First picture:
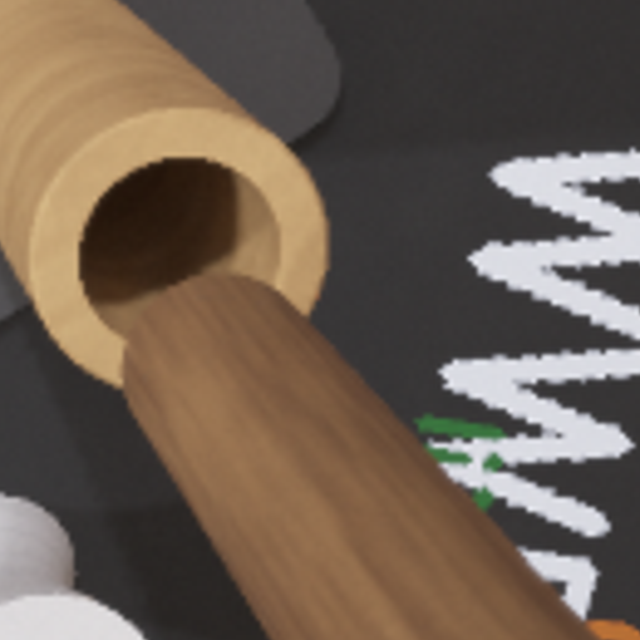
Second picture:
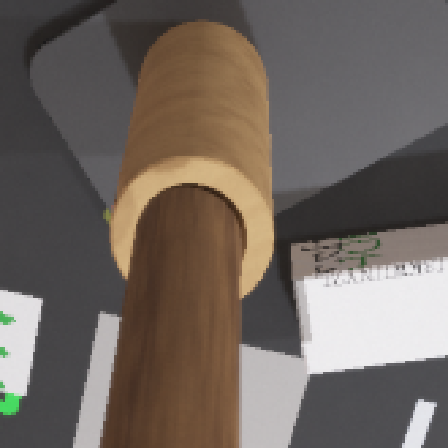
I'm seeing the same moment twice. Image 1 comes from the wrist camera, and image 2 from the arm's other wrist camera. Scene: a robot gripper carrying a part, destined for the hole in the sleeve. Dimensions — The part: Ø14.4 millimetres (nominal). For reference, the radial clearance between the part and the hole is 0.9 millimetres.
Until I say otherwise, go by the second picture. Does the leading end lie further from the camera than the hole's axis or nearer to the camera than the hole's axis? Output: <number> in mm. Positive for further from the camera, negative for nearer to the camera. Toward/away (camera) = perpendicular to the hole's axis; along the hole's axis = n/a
-5.0
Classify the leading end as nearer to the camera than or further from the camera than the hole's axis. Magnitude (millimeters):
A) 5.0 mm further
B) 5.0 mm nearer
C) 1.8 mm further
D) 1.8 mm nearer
B
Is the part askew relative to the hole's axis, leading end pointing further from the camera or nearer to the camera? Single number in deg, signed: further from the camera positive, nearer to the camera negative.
0.0
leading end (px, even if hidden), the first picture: (211, 357)
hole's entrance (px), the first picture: (179, 255)
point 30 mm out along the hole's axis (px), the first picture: (269, 365)
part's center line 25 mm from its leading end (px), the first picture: (292, 465)
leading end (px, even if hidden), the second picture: (188, 233)
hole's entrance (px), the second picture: (191, 237)
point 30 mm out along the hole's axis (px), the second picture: (184, 327)
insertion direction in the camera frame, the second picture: [-0.03, -0.58, 0.82]
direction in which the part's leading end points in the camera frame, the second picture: [-0.03, -0.58, 0.82]
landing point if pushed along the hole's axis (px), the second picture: (191, 203)
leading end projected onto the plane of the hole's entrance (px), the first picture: (180, 316)
